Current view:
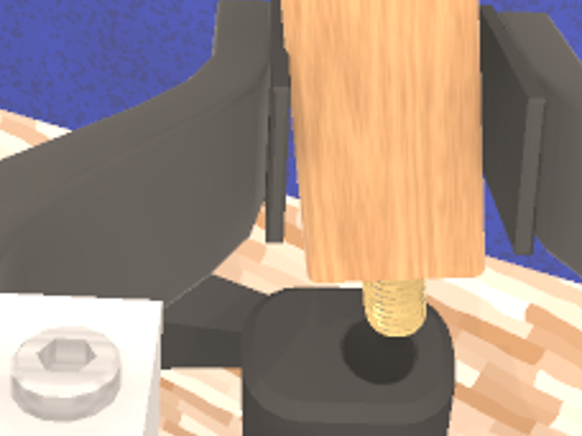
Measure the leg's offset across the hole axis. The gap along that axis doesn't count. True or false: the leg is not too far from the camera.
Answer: False
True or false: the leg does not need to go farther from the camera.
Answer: True
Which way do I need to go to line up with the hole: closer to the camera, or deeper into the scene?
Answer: Closer to the camera.
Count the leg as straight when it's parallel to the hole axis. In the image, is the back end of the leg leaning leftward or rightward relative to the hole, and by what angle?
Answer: Leftward, 6°
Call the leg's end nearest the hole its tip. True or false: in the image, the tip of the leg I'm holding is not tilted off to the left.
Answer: True
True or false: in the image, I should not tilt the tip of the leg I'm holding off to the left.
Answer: False
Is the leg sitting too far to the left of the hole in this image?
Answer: No
